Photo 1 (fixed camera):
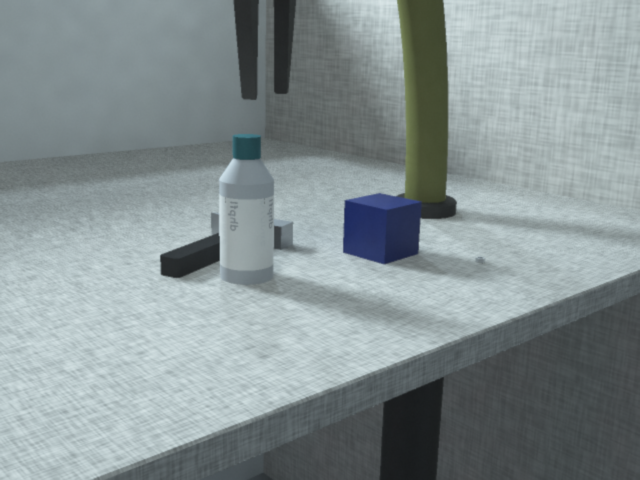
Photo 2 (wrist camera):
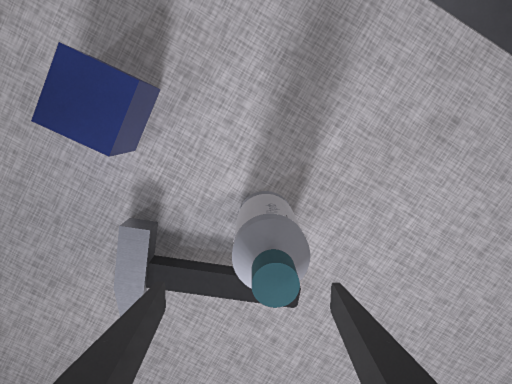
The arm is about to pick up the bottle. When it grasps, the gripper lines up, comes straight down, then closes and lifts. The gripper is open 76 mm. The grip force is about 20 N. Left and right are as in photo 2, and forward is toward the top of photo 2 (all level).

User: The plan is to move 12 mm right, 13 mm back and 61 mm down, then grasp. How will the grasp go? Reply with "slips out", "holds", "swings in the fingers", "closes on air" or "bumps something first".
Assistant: holds

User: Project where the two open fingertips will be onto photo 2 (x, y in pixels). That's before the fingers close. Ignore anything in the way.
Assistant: (208, 267) and (326, 268)

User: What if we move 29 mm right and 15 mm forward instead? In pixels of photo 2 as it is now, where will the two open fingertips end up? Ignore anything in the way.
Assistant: (228, 263) and (395, 265)

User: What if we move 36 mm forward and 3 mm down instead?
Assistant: (163, 216) and (332, 217)
